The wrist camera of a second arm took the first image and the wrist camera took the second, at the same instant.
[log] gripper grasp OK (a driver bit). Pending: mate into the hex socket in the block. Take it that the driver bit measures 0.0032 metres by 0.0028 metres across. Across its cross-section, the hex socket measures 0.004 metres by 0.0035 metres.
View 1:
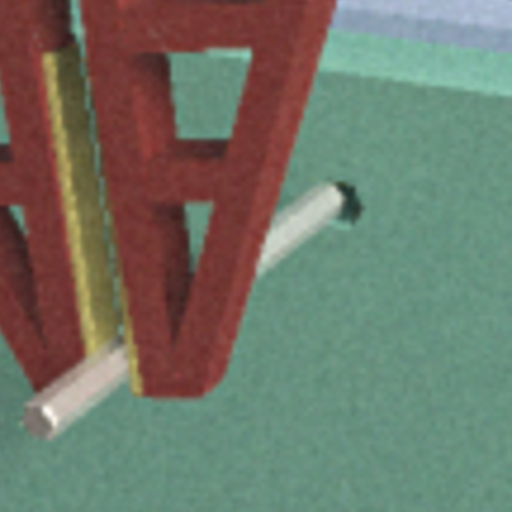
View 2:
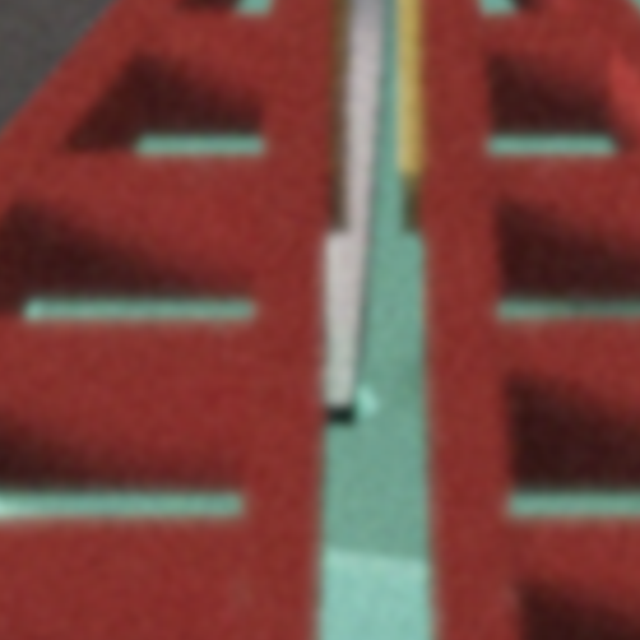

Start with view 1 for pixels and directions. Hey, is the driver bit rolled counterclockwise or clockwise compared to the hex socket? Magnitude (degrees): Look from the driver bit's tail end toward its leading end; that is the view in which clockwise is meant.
Can't tell exactly from this view: probably between 4° clockwise and 25° counterclockwise. A closer look or another angle would help.
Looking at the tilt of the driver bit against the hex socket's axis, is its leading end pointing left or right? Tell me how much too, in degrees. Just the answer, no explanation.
3° right
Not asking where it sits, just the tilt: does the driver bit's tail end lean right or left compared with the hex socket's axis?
left
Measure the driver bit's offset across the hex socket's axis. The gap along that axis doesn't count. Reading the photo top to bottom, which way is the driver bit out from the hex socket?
Toward the top
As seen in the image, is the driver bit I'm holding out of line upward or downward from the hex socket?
upward
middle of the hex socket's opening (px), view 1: [339, 204]
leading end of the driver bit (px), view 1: [328, 199]
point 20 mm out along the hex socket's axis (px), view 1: [251, 285]
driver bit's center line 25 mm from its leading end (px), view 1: [197, 299]
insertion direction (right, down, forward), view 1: [0.43, -0.46, 0.77]
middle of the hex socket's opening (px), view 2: [339, 402]
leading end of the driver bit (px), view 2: [337, 388]
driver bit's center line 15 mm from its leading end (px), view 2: [351, 208]
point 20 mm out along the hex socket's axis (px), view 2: [339, 159]
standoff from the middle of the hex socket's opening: 2.5 mm
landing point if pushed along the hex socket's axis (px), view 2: [337, 418]
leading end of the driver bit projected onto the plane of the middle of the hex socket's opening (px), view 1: [338, 189]
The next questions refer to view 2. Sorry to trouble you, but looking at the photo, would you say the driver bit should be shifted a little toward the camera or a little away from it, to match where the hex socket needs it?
away
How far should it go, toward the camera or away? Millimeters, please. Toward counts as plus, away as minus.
-1.4 mm
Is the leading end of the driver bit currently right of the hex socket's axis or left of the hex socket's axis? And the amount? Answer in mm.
0.1 mm left
